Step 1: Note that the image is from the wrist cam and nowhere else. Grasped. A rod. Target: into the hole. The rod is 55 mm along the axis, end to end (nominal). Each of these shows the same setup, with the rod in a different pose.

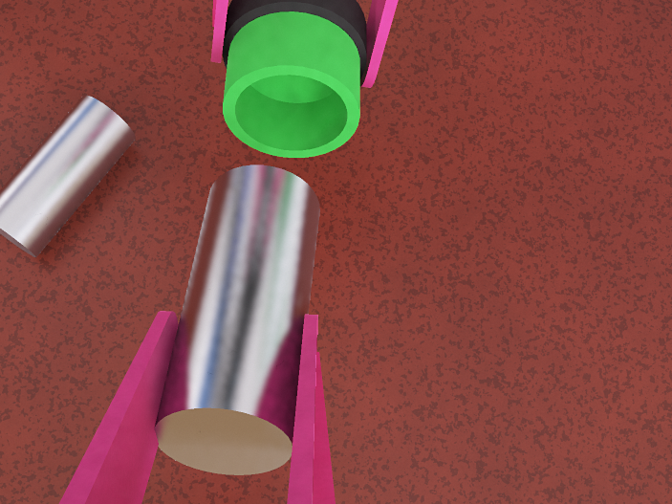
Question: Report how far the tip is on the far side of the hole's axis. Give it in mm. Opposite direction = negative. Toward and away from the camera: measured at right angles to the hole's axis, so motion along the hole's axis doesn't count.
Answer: 3.5
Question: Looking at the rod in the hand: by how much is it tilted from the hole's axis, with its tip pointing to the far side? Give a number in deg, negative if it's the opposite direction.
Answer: 9
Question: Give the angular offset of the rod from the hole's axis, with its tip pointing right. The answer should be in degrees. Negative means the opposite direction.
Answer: 4
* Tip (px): (264, 206)
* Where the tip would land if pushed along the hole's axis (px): (270, 123)

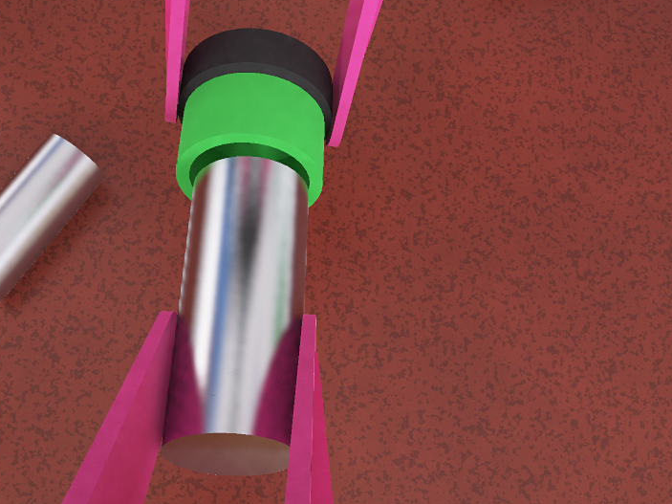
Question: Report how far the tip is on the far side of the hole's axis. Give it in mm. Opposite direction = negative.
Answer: -0.1
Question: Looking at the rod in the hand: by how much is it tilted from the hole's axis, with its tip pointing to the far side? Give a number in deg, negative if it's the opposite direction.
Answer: 0
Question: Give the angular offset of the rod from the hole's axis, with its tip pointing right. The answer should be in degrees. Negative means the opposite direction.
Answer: 0
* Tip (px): (251, 192)
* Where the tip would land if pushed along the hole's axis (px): (252, 180)

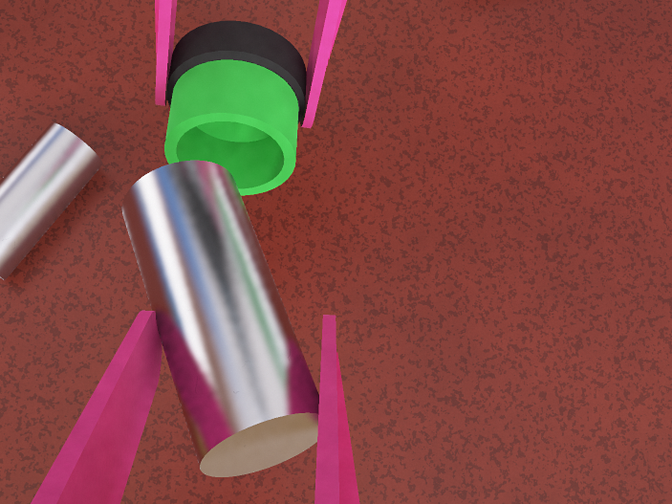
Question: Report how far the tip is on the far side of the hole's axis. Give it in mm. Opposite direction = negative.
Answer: -12.0
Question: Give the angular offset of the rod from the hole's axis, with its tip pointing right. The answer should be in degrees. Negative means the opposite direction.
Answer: -21
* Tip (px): (180, 199)
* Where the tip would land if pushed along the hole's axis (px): (191, 116)
